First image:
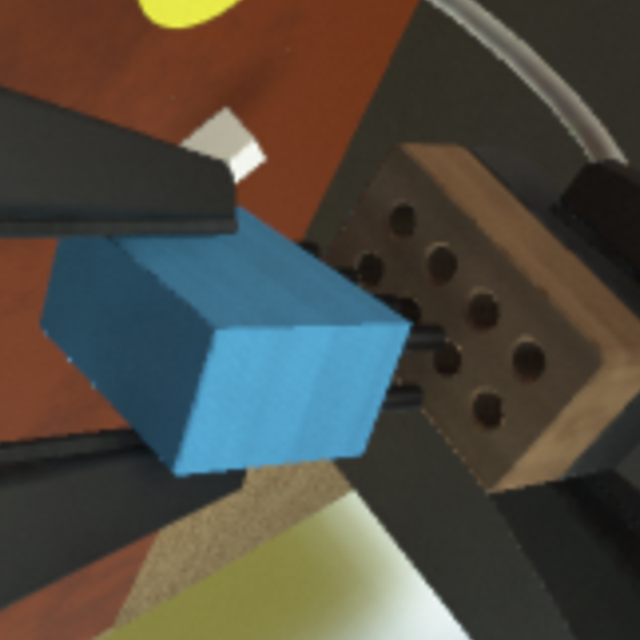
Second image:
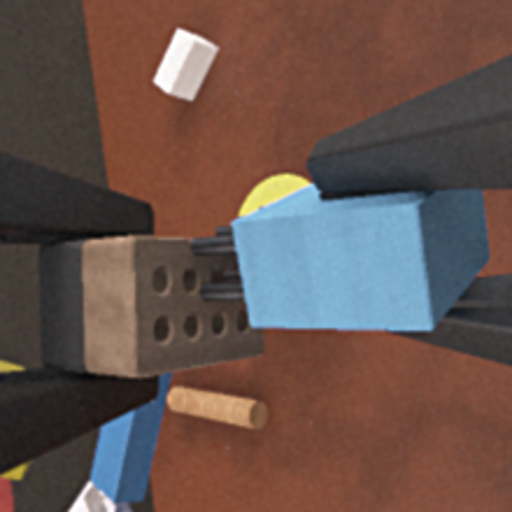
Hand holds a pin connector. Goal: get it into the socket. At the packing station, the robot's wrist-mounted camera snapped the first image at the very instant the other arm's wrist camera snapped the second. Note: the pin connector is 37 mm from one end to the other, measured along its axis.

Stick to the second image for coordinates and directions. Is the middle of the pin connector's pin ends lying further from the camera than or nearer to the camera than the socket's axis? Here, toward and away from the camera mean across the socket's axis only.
further

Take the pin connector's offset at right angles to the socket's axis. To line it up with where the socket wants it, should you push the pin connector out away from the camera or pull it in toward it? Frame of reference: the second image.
Pull in

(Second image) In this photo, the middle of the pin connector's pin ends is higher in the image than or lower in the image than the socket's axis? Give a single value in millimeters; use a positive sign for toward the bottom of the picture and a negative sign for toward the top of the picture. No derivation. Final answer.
-9.1

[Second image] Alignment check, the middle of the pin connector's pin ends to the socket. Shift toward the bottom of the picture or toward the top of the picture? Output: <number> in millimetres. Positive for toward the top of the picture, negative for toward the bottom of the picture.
-9.1

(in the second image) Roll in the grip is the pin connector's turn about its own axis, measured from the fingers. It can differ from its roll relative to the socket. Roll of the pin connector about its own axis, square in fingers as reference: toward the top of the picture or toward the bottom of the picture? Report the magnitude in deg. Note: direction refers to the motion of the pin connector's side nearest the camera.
up, 28 degrees

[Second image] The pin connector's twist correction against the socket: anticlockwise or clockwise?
The twist correction is clockwise.

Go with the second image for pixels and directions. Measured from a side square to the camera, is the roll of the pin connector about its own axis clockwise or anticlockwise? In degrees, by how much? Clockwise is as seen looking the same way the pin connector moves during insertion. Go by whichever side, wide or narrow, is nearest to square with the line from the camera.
anticlockwise, 14 degrees

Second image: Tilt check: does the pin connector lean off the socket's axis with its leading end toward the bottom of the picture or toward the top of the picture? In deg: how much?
0 degrees

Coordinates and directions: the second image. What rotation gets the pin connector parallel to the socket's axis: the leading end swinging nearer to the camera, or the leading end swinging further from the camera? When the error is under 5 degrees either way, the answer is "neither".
neither

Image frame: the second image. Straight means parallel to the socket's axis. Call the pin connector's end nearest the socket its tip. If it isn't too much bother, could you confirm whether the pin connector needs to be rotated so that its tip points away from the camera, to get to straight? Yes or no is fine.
Yes
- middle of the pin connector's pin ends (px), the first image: (360, 321)
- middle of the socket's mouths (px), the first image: (441, 311)
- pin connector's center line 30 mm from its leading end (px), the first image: (164, 326)
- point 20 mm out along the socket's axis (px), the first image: (317, 319)
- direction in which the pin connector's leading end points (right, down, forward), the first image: [0.86, -0.02, 0.50]
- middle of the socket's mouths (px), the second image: (206, 302)
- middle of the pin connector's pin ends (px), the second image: (234, 250)
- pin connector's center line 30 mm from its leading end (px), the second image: (410, 239)
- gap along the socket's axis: 0.9 mm
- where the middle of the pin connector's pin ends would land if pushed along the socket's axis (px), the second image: (230, 251)
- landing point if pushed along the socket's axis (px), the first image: (365, 320)
